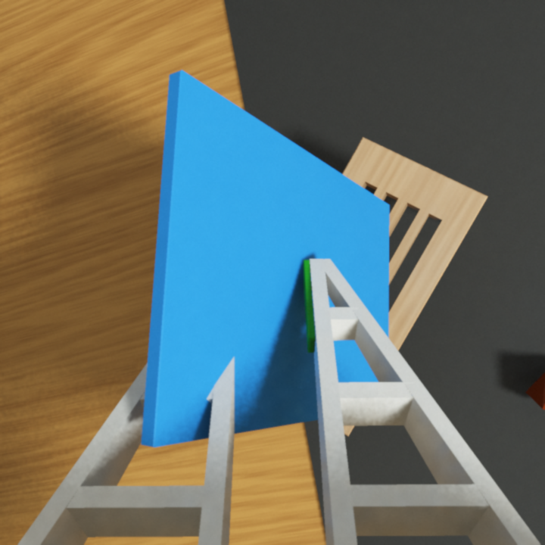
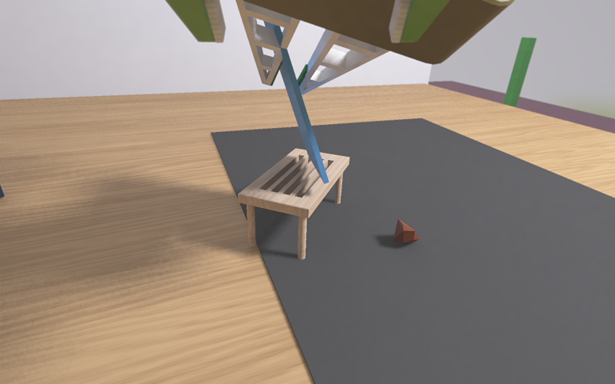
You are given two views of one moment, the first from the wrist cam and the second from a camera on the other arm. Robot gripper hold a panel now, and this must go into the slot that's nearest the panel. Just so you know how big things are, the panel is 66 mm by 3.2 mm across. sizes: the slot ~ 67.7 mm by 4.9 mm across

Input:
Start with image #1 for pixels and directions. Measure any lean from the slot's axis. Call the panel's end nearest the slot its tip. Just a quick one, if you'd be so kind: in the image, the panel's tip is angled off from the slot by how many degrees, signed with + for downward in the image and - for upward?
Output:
+5°
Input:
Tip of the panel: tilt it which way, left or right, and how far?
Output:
19° to the left
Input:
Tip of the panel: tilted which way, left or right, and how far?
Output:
19° to the right
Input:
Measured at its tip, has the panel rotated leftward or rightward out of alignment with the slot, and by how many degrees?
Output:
Rightward, 19°
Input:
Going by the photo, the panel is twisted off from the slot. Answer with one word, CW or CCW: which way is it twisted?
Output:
CCW
